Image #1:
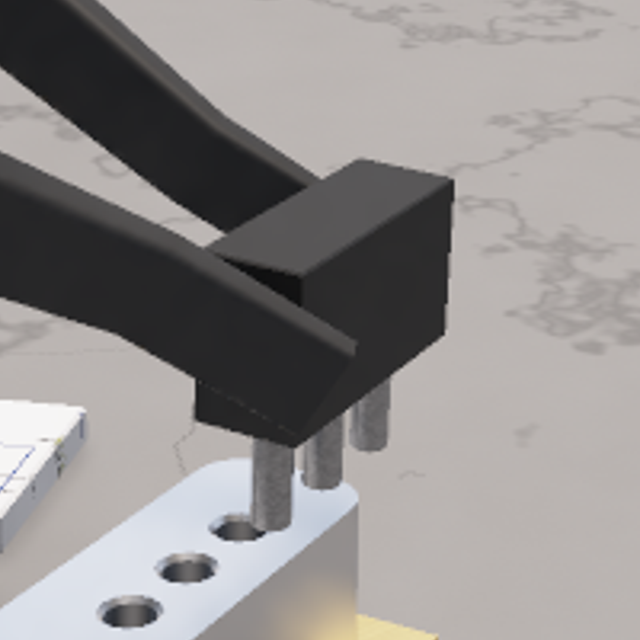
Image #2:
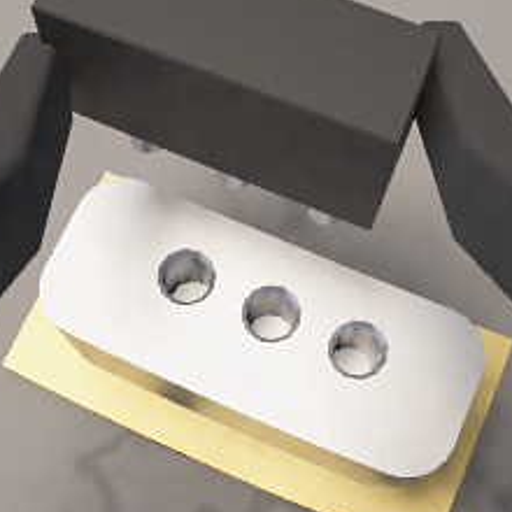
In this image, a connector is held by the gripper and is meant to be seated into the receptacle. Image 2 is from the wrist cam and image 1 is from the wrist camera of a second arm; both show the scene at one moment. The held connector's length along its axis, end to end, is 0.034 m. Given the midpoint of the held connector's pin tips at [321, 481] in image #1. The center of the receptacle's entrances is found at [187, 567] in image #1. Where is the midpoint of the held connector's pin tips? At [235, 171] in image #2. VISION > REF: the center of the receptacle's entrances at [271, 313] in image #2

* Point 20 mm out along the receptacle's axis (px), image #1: [183, 414]
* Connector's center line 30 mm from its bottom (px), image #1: [331, 246]
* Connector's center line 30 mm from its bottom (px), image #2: [235, 41]
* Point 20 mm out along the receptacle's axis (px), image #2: [274, 269]
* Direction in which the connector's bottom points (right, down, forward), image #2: [0.00, 0.49, 0.87]
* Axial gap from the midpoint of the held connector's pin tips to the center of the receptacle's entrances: 9.9 mm
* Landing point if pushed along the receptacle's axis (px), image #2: [236, 200]
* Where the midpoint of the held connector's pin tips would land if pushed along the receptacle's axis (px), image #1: [321, 555]
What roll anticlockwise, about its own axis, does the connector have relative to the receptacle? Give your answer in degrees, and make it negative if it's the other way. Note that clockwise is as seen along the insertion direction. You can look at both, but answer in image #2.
+1
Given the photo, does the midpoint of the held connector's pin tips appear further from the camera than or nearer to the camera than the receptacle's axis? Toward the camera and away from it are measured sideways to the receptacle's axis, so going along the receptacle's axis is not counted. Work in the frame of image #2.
Further
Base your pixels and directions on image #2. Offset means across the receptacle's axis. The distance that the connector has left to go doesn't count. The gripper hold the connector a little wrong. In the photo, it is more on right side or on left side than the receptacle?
Left side
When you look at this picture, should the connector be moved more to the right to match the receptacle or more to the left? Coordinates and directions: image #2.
right
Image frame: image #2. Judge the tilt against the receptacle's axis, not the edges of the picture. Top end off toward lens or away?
away
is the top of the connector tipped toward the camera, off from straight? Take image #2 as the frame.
no
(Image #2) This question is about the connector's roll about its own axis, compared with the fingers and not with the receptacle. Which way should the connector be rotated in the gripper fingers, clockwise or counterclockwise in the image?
Counterclockwise
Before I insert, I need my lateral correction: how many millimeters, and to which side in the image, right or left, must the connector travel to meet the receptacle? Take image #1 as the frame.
16.1 mm, left
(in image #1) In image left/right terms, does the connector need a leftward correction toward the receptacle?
Yes
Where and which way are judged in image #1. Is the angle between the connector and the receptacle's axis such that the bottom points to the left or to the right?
Left
